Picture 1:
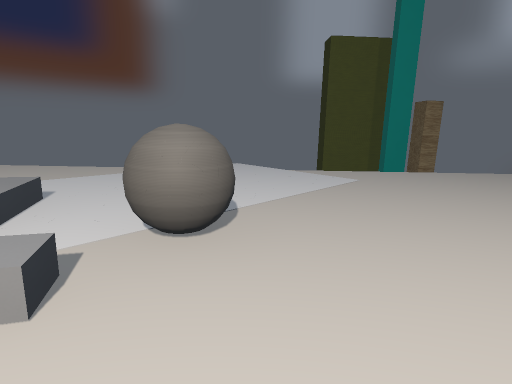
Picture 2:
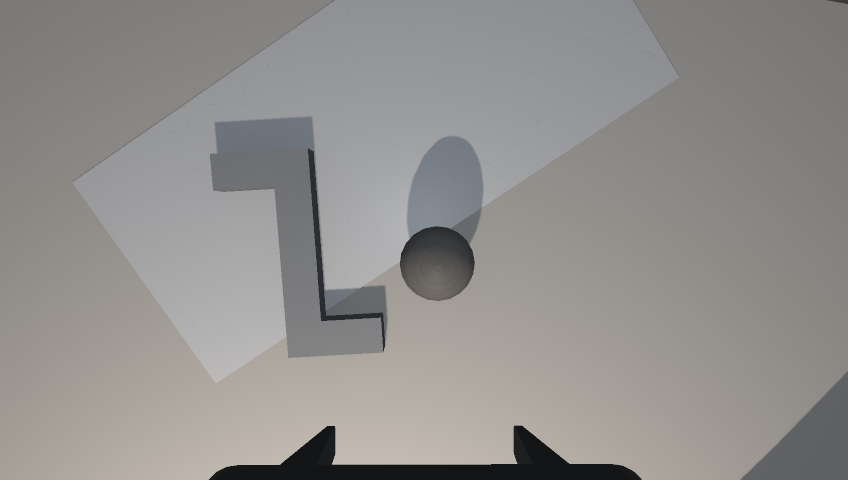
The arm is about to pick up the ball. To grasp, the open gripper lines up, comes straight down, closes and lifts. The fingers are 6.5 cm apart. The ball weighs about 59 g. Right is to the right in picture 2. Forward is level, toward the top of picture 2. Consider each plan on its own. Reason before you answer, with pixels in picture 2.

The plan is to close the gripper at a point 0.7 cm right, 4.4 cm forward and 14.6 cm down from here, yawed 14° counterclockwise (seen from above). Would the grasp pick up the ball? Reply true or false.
Open fingertips: (391, 277) and (477, 255)
Their height above the table: 4.7 cm
Way in: clear.
The fingers overlap it by 1.0 cm from their tips.
They meet a corner or a slope.
That's too steep for friction to hold.
Answer: false

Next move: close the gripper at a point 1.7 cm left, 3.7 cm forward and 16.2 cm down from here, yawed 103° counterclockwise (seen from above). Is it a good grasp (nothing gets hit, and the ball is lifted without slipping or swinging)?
Open fingertips: (392, 231) and (412, 312)
Their height above the table: 3.1 cm
Way in: clear.
The fingers overlap it by 1.6 cm from their tips.
They meet a corner or a slope.
That's too steep for friction to hold.
Answer: No
